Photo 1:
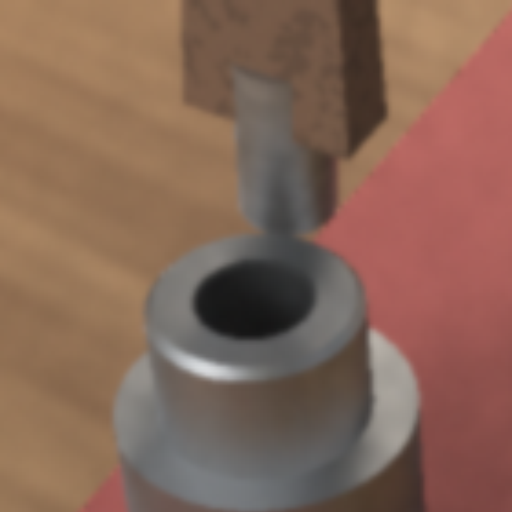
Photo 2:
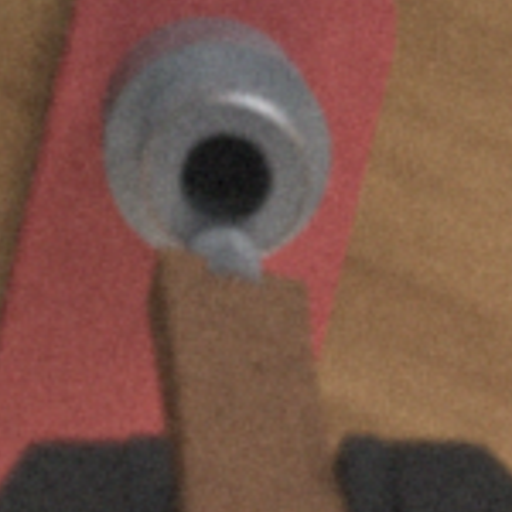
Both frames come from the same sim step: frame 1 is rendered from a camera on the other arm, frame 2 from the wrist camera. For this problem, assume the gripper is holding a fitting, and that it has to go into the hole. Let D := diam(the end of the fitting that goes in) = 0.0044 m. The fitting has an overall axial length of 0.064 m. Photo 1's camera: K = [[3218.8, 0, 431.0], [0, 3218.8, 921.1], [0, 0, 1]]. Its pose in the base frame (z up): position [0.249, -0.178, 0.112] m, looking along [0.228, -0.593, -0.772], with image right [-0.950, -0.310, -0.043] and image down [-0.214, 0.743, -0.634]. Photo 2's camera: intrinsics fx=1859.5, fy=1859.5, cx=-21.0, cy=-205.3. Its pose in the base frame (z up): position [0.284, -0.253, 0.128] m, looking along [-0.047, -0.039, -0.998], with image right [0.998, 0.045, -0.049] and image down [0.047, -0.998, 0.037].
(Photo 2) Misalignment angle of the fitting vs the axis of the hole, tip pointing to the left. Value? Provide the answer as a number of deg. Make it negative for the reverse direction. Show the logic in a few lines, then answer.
Tip at (222, 265)
30 mm back along its center line: (250, 476)
If it were straight, that would be at (282, 478)
The difference has a component of 30.1 px to the left
At about 24.43 px/mm, that's 30.1 / 24.43 = 1.2 mm
Its back end leans asin(1.2 / 30) = 2° that way, so its tip points to the right
Answer: -2

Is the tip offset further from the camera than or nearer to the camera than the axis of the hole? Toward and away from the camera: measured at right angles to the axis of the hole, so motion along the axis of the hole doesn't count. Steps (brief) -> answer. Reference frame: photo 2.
Photo 2: tip at (222, 265), hole at (225, 178)
Photo 1: tip at (289, 205), hole at (254, 299)
Let g be the gap along the axis, d the offset away from photo 2's camera, and s the offset to the right in photo 2
s ≈ -1.7 mm
In photo 2 it looks 4.5 mm out along the axis: 0.25 g + 0.97 d + 0.03 s = 4.5
In photo 1 it looks 3.9 mm out along the axis: 0.77 g + 0.63 d + 0.05 s = 3.9
Solving: g = 1.7 mm, d = 4.3 mm
Answer: Further

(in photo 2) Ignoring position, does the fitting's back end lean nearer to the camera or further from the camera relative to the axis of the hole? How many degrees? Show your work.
Tip at (222, 265)
30 mm back along its center line: (250, 476)
If it were straight, that would be at (282, 478)
The difference has a component of 10.1 px nearer to the camera
At about 24.2 px/mm, that's 10.1 / 24.2 = 0.4 mm
Its back end leans asin(0.4 / 30) = 1° that way, so its tip points further from the camera
Answer: 1° nearer
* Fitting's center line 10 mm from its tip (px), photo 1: (280, 14)
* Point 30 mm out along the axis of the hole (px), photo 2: (285, 353)
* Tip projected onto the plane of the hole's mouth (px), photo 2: (220, 258)
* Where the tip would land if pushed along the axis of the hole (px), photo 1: (291, 233)

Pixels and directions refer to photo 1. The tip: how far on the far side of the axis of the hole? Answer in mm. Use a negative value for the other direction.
+4.2

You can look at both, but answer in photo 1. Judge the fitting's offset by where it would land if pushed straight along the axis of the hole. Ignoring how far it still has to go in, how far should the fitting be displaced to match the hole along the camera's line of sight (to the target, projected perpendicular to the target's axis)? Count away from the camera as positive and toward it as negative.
-4.2 mm
